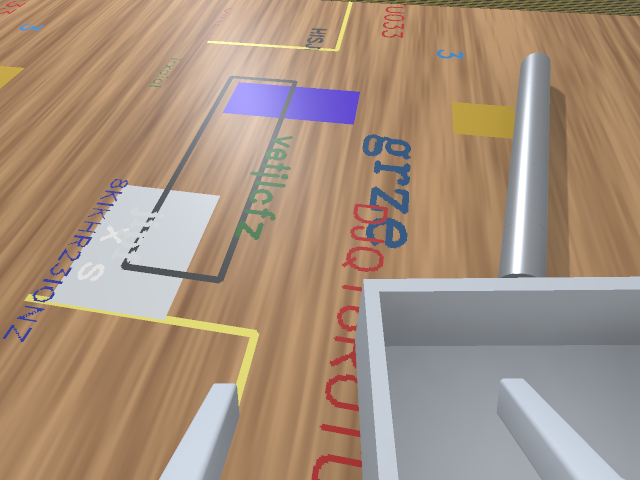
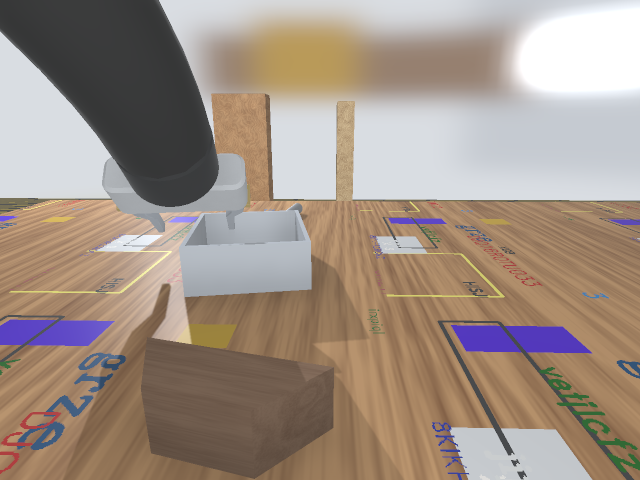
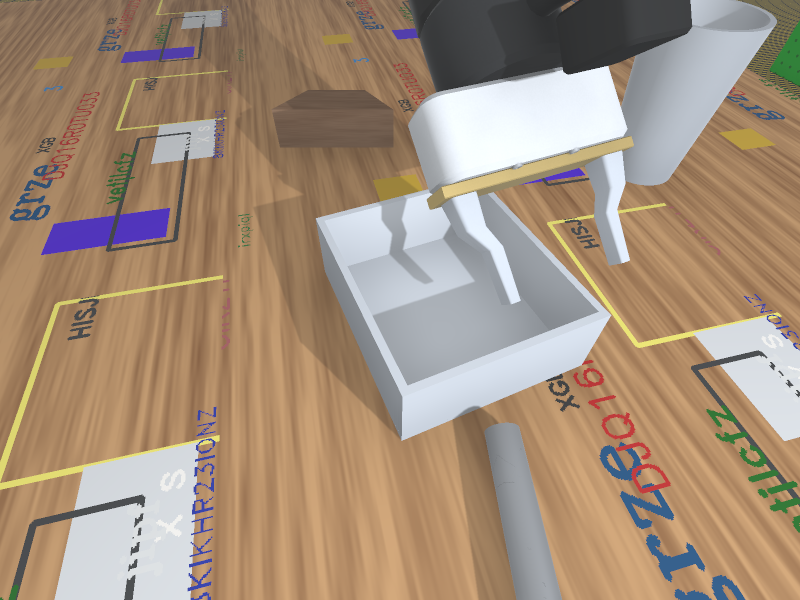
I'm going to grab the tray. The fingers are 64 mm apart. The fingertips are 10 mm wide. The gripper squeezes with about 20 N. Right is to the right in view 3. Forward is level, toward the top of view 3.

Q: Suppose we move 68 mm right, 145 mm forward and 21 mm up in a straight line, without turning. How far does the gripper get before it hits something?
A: About 37 mm
